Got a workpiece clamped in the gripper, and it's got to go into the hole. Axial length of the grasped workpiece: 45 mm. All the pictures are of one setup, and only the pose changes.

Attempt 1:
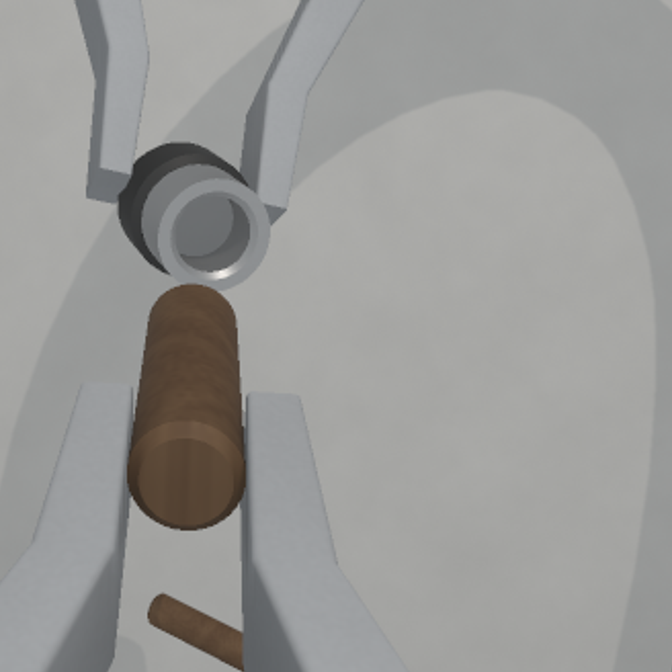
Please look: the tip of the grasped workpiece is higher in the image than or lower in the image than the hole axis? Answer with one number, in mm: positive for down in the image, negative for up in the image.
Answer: 4.2

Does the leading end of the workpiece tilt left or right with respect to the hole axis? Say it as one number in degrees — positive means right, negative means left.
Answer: 17

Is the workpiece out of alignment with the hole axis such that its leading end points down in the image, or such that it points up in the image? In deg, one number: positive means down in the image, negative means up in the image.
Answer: 0

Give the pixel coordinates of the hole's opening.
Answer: x=214, y=236

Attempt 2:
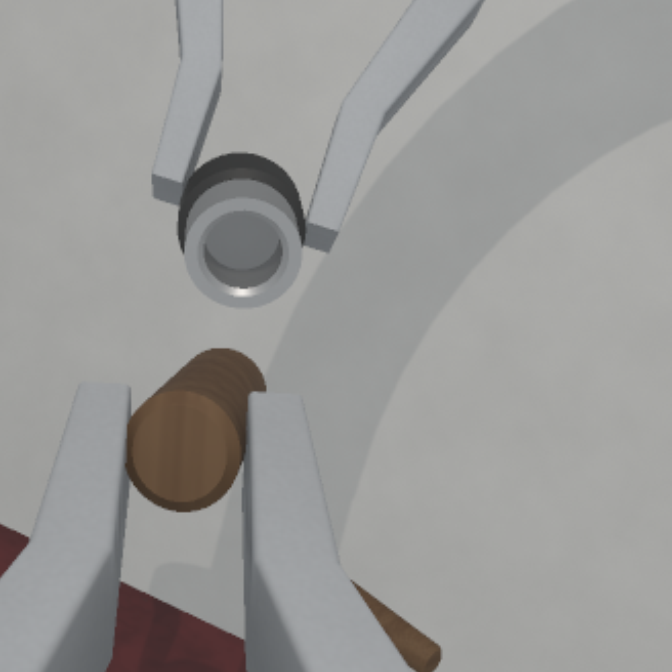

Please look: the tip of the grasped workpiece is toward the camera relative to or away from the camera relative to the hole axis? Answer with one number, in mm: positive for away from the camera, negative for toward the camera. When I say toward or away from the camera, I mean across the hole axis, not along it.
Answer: 8.7

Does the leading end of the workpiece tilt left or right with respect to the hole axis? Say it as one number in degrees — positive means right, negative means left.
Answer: 5

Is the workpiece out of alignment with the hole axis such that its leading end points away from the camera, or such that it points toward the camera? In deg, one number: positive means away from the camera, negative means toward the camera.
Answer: 19

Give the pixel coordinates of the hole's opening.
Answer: x=243, y=253

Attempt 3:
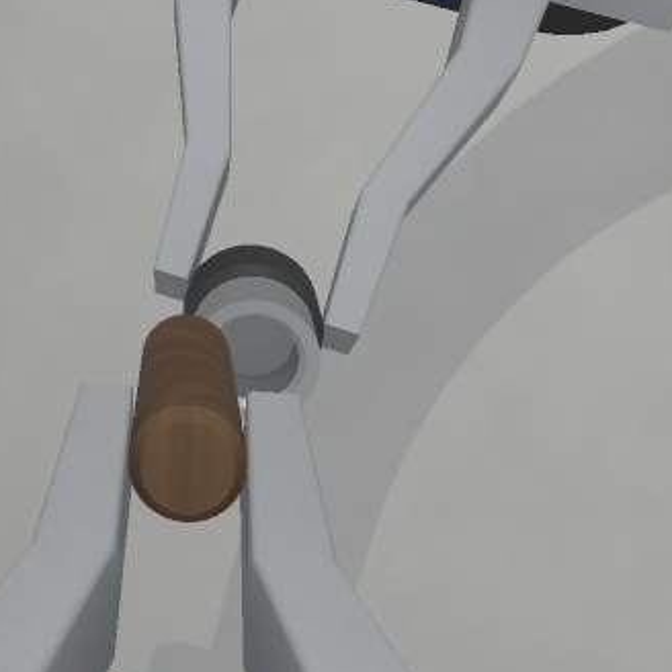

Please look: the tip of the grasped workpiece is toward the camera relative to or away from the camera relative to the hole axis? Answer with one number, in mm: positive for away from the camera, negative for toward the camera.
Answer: -4.7

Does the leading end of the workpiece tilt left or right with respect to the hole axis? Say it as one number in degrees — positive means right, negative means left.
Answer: -2

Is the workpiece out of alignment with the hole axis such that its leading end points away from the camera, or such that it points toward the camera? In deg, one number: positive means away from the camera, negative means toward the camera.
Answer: 8

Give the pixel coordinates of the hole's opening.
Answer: x=255, y=361

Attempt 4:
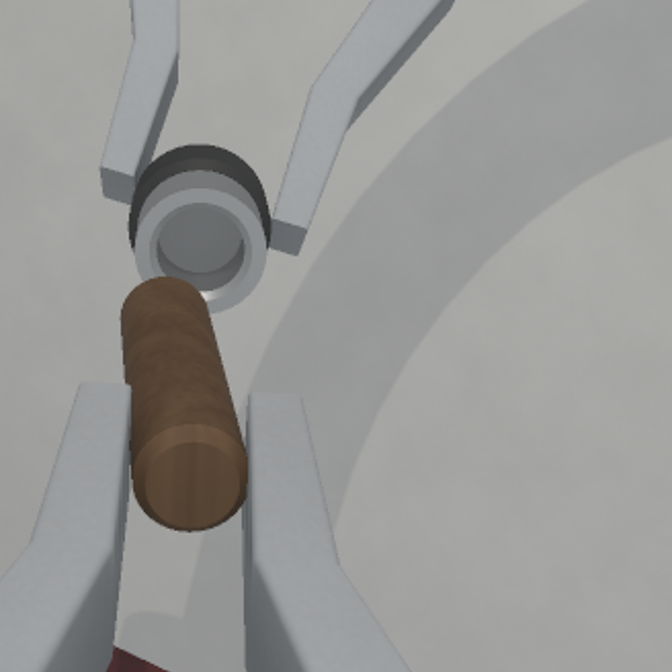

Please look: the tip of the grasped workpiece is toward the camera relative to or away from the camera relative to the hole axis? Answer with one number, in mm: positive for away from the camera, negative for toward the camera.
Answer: 6.5

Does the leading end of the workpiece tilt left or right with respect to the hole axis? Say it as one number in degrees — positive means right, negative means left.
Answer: -5

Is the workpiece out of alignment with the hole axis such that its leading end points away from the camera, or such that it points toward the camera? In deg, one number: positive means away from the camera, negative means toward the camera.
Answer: -1

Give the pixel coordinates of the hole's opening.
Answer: x=200, y=252

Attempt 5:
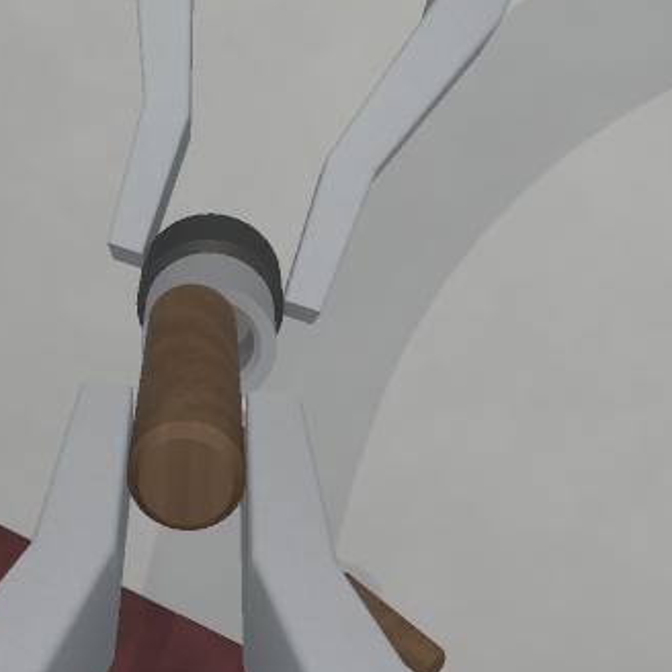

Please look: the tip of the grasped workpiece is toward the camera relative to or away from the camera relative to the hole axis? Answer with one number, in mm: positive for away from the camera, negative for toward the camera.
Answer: -4.2

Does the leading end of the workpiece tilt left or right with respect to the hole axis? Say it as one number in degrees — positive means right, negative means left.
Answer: -1

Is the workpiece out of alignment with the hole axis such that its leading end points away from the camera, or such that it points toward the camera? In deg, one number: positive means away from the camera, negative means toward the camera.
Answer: 6

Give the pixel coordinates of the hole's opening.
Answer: x=208, y=346

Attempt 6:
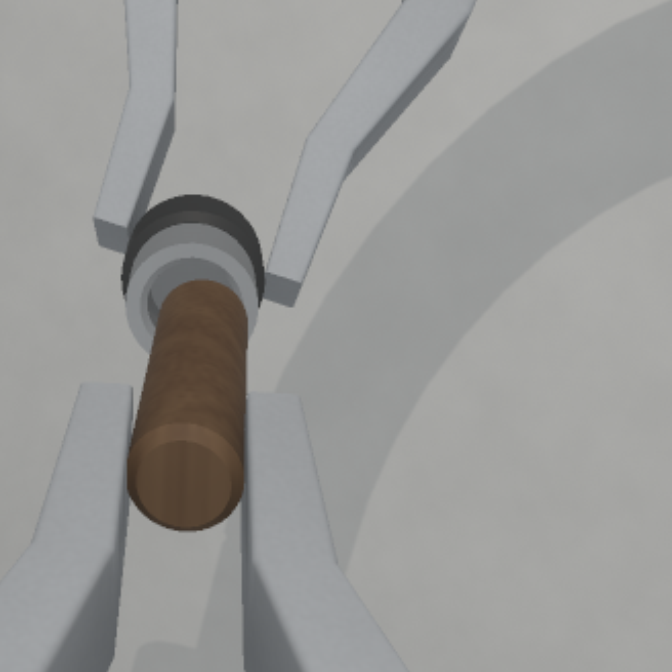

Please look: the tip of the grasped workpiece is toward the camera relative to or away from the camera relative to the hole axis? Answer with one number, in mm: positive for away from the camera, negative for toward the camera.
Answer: -0.6

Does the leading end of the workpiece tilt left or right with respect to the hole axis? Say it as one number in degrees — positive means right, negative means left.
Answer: 2

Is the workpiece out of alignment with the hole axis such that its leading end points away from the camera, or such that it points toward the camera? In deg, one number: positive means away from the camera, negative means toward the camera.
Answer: -2

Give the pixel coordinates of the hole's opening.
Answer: x=191, y=307
